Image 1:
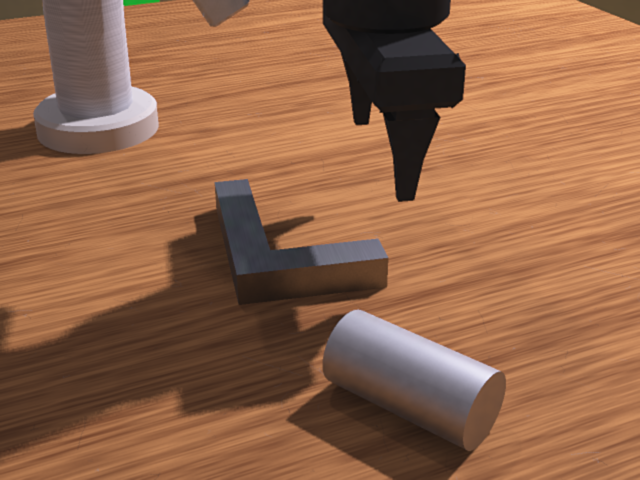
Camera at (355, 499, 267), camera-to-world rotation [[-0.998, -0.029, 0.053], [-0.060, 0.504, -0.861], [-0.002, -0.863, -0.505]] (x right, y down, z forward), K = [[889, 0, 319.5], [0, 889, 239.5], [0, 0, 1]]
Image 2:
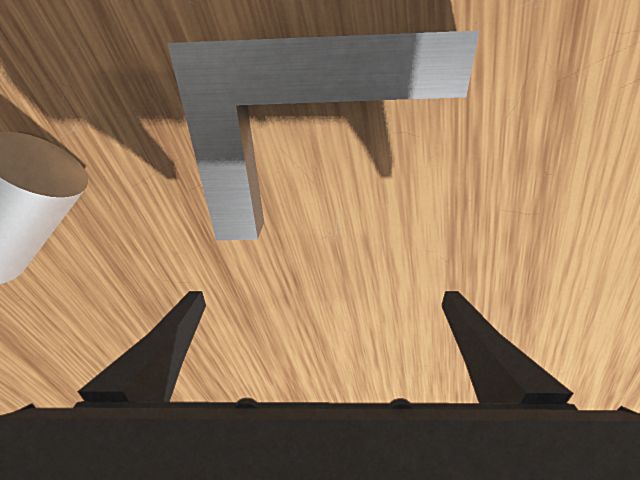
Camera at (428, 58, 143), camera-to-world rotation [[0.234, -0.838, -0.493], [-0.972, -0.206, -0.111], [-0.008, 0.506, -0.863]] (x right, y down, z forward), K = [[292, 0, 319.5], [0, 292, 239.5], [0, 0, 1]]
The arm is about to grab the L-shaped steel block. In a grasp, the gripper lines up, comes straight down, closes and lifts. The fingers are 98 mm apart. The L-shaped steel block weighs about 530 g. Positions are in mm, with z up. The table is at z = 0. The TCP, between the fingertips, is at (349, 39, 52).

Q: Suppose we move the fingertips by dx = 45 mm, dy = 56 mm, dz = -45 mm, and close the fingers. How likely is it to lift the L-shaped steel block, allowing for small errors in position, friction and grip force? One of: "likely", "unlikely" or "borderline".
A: likely
